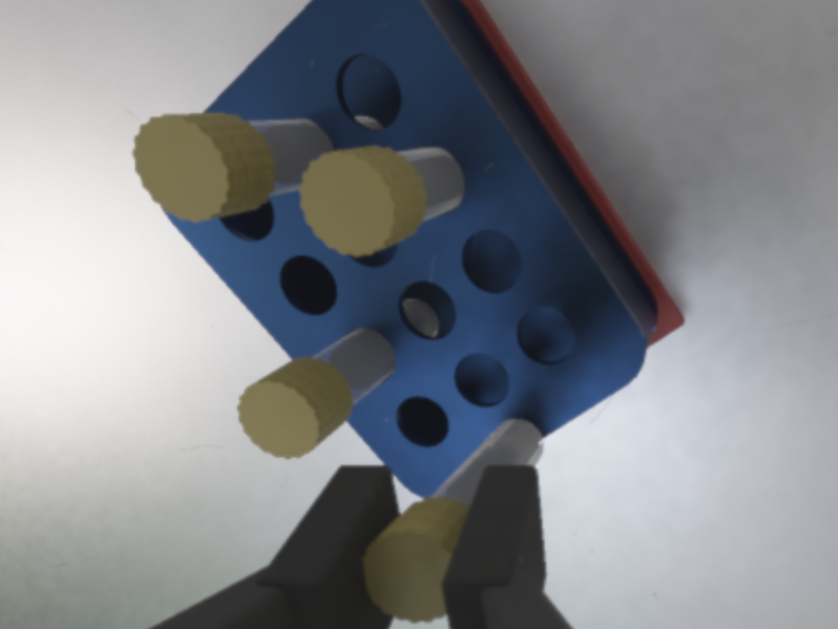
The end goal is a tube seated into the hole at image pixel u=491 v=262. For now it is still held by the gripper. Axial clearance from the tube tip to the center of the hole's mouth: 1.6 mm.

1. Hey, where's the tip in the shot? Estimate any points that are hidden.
(519, 443)
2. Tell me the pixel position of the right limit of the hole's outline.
(521, 262)
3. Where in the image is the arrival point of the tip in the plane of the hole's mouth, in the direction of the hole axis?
(520, 440)
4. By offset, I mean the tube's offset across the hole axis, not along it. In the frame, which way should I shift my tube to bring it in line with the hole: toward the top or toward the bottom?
top
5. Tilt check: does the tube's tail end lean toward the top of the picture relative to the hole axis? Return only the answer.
yes
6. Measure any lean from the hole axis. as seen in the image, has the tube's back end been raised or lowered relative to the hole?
it's been raised.
